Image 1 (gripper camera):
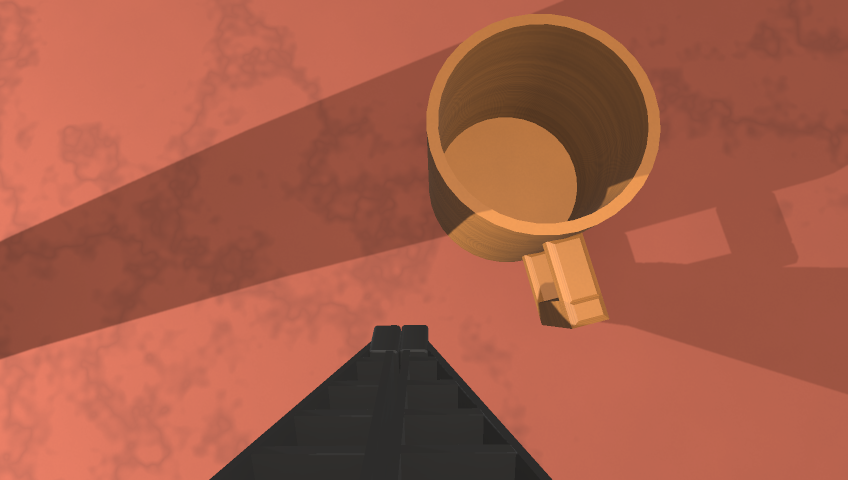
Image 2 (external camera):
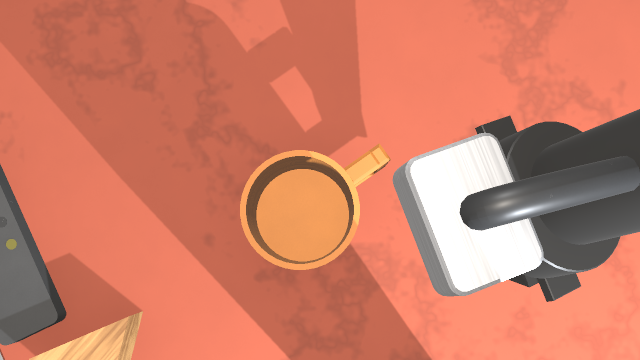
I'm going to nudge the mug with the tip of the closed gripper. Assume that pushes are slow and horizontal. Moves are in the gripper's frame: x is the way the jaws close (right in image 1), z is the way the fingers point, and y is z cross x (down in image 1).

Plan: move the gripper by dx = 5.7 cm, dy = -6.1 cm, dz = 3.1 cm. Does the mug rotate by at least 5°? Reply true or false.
true

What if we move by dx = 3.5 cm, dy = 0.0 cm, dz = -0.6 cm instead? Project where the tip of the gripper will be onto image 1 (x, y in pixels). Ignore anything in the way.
(519, 362)

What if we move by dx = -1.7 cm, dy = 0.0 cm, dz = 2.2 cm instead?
(358, 320)

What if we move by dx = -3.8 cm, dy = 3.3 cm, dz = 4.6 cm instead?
(320, 364)

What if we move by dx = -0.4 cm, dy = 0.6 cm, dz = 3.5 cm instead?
(396, 317)

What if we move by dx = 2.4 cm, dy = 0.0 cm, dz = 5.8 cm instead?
(467, 279)

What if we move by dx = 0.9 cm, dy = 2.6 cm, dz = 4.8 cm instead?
(432, 345)

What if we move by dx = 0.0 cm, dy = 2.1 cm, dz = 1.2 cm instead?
(406, 387)
